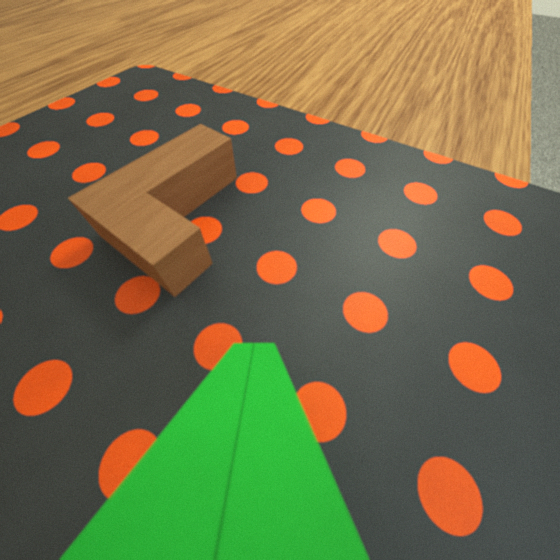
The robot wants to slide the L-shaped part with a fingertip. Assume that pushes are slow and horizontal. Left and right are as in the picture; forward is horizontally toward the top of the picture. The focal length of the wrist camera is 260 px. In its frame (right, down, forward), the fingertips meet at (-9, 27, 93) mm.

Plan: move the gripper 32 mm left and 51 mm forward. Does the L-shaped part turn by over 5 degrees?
No.

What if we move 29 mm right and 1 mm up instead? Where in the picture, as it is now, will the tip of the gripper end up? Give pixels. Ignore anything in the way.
(337, 354)
